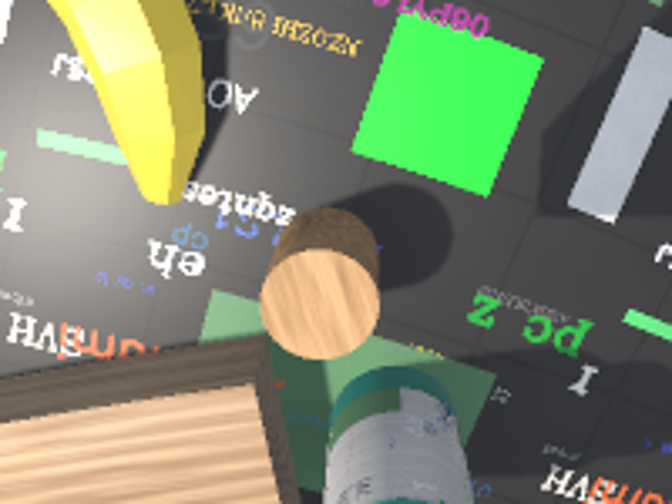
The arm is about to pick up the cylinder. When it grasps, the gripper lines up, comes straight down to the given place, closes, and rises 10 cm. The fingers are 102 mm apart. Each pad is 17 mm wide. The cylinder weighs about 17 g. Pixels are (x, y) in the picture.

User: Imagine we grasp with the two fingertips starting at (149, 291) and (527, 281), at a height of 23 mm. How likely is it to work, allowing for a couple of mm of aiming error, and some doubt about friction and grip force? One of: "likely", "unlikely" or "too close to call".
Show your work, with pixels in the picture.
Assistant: Way in: clear.
The fingers overlap it by 17 mm from their tips.
Width at the pads: 29 mm
Once gripped, the pads press on it head-on.
Weight: about 17 g
Center of mass: (323, 279), 0 mm horizontally from the middle of where it's gripped
The pads can hold that.
Answer: likely
